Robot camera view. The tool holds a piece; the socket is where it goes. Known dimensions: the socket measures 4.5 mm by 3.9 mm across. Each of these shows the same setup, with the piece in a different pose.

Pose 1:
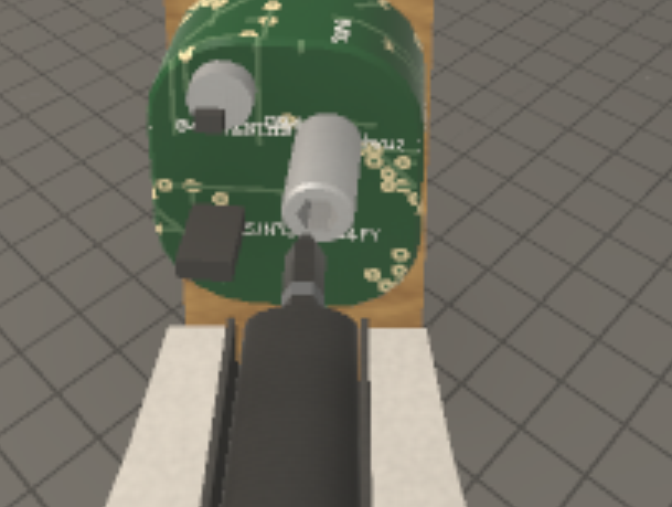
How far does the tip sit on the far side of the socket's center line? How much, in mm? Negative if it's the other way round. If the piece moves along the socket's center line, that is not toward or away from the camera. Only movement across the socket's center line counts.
0.8
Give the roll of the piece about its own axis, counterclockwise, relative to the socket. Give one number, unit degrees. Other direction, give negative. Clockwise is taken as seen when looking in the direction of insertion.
0

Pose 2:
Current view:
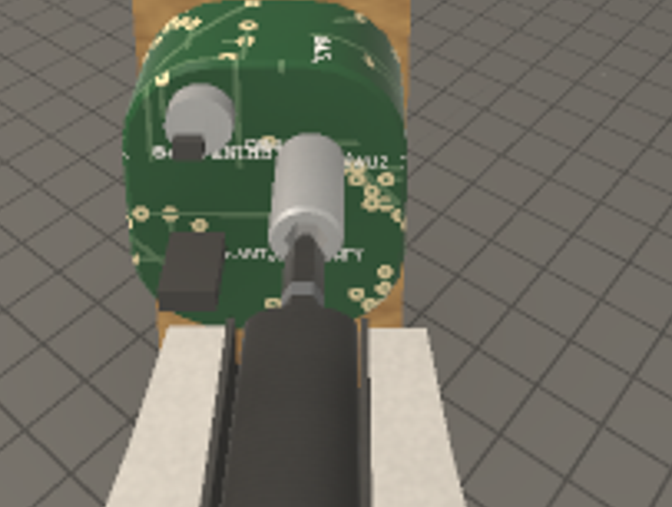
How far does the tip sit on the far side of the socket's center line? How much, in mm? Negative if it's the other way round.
-0.1
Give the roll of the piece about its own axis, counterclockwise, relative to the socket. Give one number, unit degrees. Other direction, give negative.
0
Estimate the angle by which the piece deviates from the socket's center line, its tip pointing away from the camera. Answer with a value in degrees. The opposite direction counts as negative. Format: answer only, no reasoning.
0

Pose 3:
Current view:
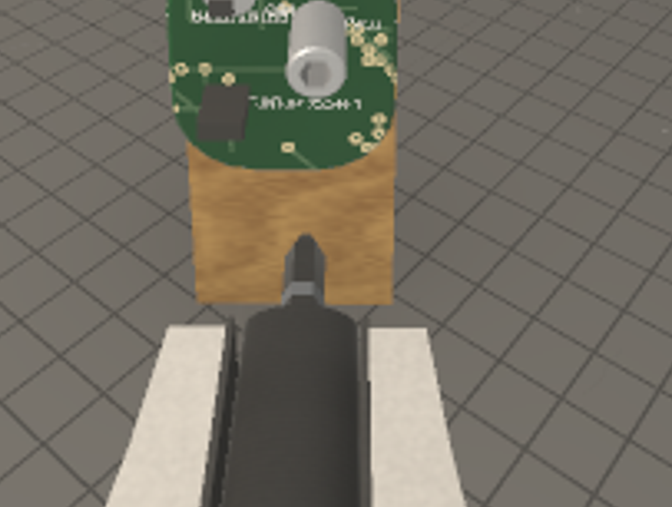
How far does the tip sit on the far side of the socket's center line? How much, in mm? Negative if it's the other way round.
0.0
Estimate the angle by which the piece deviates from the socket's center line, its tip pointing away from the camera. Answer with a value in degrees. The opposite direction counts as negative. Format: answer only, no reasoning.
0

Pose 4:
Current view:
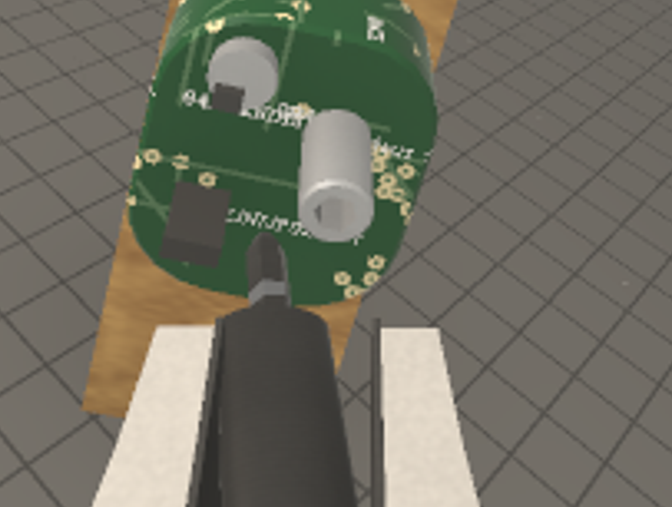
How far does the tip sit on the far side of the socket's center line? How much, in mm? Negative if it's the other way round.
3.3
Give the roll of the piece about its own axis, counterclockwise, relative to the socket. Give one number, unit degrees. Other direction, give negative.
1
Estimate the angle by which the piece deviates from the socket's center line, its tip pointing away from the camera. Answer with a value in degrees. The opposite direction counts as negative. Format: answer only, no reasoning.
-2

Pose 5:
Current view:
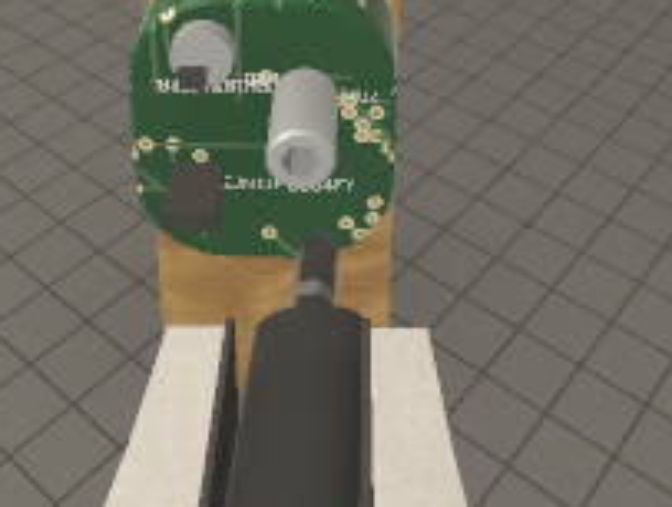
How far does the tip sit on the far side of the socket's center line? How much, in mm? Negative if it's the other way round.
1.8
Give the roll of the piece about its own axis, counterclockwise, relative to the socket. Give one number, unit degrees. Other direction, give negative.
13
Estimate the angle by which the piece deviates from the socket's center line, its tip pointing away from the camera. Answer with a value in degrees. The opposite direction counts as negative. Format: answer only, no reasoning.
-2

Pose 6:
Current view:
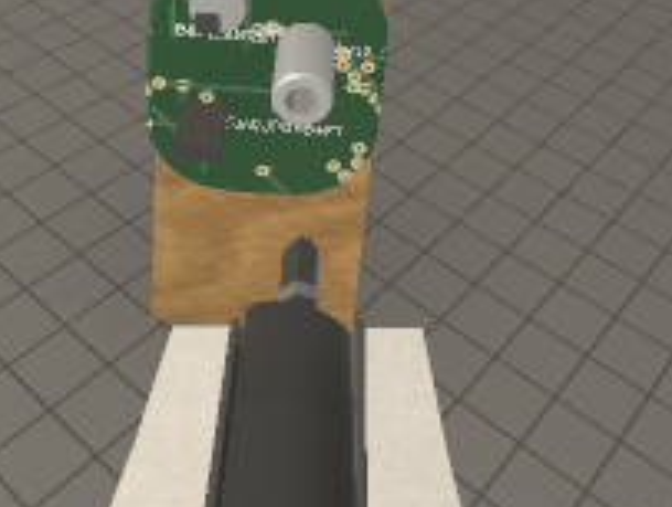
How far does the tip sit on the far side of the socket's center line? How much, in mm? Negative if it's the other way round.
-0.2
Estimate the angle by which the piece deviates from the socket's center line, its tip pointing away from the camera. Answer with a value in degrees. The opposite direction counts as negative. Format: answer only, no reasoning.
1

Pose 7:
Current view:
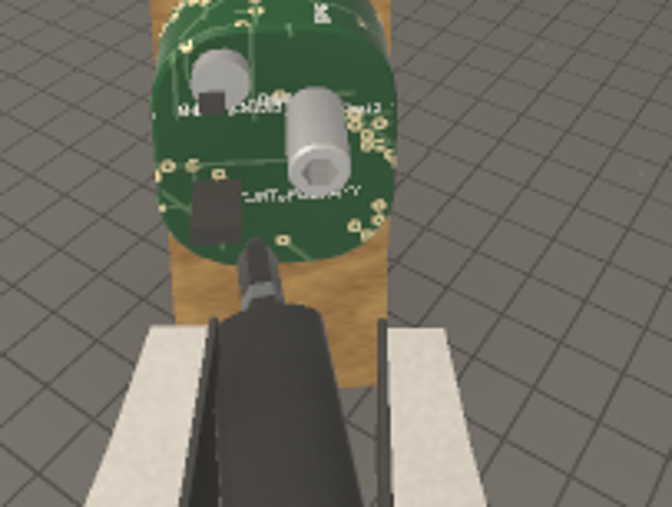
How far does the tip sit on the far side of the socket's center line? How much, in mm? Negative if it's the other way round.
-6.1
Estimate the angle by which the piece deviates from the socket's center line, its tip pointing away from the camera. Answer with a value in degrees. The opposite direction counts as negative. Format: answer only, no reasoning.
1

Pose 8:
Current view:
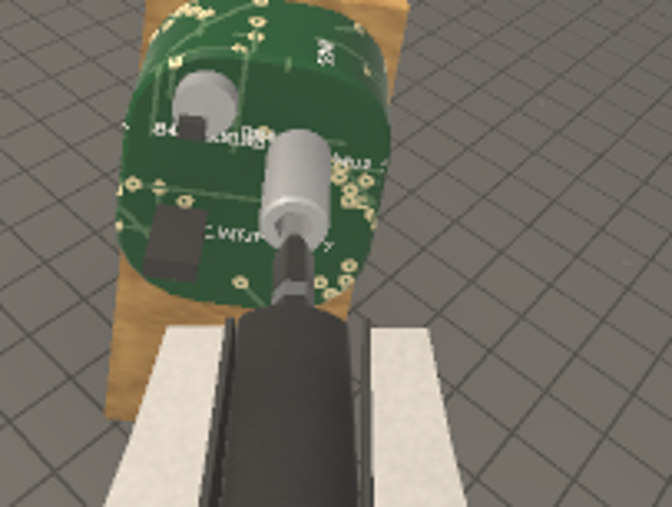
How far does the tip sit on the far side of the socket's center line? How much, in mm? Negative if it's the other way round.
-5.0
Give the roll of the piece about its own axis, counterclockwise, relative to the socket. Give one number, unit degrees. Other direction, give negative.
0
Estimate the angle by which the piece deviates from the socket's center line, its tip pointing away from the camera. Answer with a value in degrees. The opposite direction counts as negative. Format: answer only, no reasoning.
0
